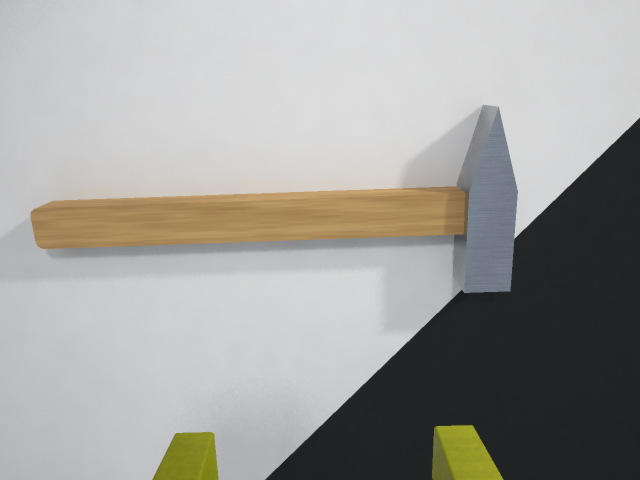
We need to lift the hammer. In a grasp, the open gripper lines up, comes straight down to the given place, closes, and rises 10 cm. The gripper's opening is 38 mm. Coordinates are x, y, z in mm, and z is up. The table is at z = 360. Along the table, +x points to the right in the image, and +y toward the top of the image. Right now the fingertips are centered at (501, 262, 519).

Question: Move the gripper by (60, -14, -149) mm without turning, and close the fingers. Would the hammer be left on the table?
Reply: Yes

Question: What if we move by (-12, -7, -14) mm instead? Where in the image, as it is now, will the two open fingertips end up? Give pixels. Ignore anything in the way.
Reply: (169, 440) and (355, 436)
